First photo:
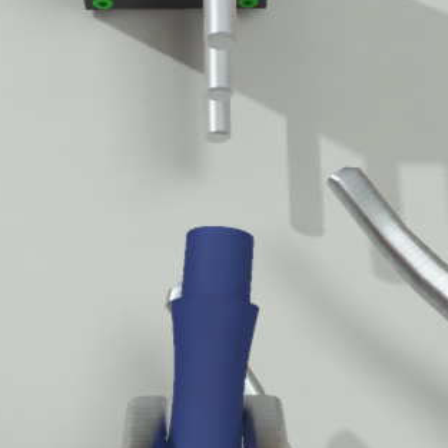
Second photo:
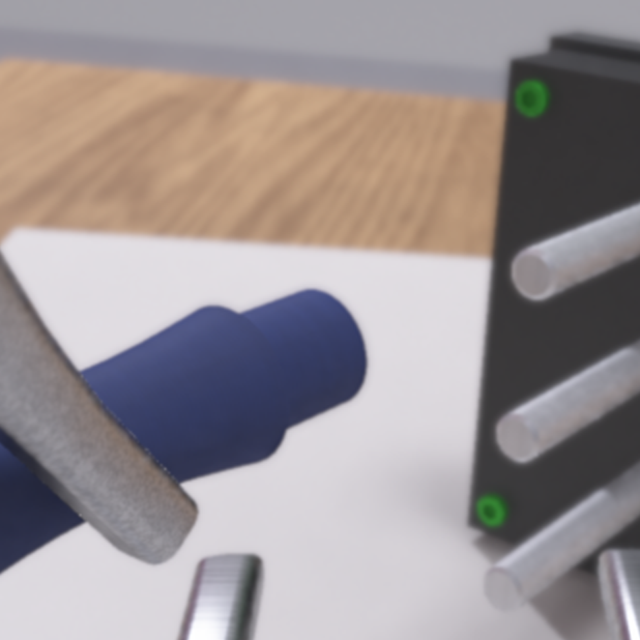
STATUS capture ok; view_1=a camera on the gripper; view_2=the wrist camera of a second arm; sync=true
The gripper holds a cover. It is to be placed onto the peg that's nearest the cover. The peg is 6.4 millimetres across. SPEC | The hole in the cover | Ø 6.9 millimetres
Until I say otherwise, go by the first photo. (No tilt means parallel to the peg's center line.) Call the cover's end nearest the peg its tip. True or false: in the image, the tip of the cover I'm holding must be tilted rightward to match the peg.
False
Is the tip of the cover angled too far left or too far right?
Too far right
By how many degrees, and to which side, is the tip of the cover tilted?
5° to the right
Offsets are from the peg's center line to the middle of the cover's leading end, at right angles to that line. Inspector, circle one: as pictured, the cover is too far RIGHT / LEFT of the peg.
Left
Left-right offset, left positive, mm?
0.7 mm
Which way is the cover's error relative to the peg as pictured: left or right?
Left
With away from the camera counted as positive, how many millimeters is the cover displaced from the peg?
-1.4 mm
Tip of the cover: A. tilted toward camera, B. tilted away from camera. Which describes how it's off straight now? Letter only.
A
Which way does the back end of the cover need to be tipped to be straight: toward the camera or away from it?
The back end needs to be tipped toward the camera.
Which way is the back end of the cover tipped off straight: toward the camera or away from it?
The back end is tipped away from the camera.
